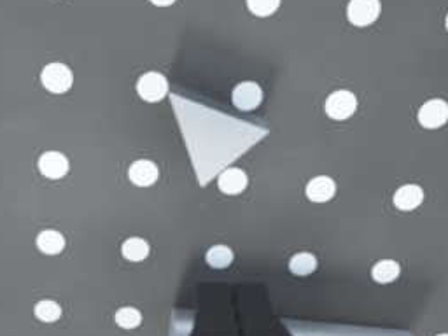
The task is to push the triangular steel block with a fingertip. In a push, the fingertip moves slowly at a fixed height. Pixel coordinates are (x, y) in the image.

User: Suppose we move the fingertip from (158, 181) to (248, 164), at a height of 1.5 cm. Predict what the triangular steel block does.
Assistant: It slides, and turns counterclockwise by about 60° (seen from above).
